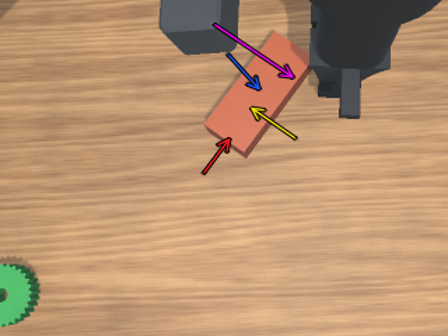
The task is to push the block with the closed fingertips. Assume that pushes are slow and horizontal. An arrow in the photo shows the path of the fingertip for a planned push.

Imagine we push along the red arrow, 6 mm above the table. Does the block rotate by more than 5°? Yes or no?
No
